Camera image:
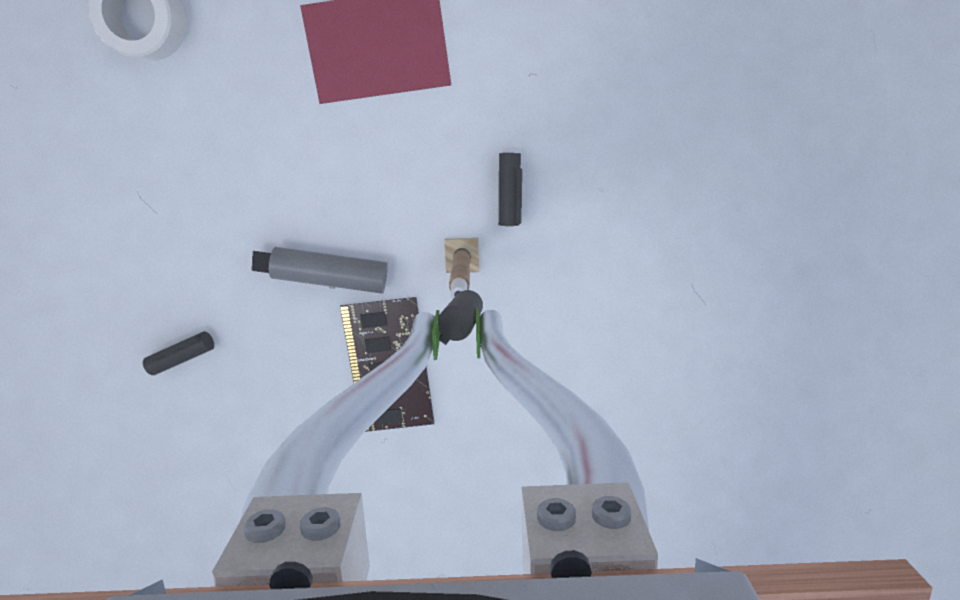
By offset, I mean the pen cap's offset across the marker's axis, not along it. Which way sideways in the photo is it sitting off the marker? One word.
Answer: right

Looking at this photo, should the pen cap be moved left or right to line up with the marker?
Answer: It should be moved left.

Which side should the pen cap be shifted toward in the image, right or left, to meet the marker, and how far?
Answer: Left, 4 mm

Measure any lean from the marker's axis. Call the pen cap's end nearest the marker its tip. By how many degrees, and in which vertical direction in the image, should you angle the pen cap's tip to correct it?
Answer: 6° up

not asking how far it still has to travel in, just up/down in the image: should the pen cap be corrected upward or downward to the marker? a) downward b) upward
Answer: a

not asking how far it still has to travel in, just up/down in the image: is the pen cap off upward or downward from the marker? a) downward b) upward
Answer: b

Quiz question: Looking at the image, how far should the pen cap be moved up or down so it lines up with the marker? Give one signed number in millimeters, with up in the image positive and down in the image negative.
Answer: -1 mm

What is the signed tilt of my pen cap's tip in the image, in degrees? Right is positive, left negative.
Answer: 6°

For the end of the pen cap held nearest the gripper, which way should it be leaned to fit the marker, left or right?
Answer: right
